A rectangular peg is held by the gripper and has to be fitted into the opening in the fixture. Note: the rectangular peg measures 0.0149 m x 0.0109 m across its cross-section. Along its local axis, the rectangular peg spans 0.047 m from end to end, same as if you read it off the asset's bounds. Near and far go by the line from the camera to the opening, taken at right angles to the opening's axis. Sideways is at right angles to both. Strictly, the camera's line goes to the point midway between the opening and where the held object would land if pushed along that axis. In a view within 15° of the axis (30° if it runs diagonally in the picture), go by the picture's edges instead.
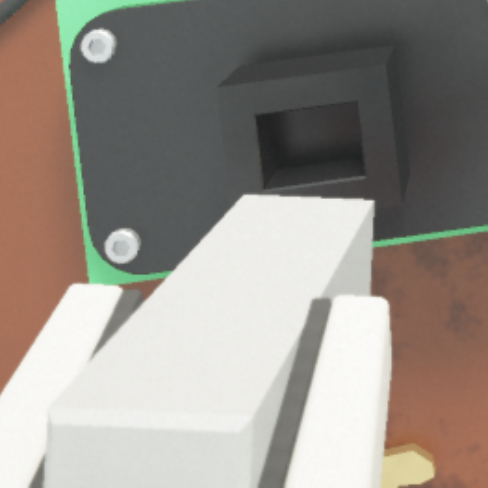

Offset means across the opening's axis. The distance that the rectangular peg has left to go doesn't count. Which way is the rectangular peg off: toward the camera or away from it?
Toward the camera, 3.8 mm.
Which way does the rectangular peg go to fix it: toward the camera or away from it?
Away from the camera, 3.8 mm.
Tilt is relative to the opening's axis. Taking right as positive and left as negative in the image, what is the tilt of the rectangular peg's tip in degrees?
4°
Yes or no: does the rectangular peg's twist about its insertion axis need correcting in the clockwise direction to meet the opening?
No
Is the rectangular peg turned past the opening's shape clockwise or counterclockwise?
clockwise
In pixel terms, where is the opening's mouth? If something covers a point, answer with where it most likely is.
(309, 146)
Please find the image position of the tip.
(308, 242)
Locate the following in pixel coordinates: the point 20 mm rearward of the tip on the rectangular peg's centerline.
(256, 321)
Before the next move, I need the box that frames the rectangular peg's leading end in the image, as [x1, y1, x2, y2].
[248, 199, 368, 286]
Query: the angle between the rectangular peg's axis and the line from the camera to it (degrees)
24°
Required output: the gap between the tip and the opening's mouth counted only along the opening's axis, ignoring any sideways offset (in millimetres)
40.7 mm
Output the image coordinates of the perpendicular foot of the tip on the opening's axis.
(248, 251)
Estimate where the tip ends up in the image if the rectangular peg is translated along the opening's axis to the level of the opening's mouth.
(355, 140)
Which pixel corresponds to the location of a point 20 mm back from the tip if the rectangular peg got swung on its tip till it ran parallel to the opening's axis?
(272, 322)
